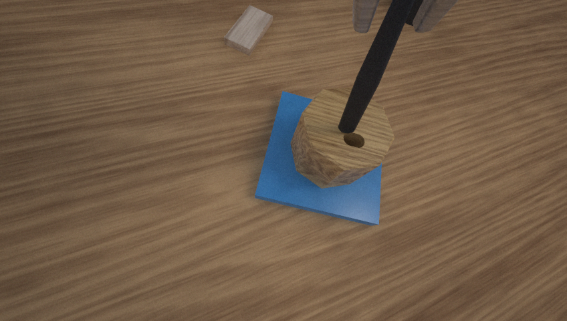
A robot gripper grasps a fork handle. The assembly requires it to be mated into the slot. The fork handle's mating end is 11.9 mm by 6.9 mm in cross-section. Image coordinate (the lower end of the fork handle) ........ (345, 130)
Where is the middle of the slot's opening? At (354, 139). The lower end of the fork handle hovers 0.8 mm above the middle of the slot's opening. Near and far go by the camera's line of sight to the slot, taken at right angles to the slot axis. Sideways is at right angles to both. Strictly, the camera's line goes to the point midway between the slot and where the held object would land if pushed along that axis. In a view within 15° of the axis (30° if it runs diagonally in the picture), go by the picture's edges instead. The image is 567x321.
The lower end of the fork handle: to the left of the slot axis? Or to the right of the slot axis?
left
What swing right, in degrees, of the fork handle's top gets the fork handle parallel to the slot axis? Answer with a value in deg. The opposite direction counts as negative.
8
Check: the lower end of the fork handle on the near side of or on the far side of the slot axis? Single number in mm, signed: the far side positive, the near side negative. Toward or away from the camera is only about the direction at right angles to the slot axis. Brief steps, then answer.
Leading end at (345, 130), slot at (354, 139)
Gap along the axis ≈ 0.8 mm
Pushed straight in, it lands at (344, 131)
Its miss has a component of 0.7 px to the far side
Scale that way ≈ 1.15 px/mm
Offset = 0.7 / 1.15 = 0.6 mm
=> 0.6
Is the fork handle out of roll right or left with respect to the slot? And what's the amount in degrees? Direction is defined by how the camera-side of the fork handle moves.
2° left
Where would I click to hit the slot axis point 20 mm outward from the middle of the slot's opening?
(367, 125)
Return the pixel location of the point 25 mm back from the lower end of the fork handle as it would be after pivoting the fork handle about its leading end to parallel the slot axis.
(361, 110)
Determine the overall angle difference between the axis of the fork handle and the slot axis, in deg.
10
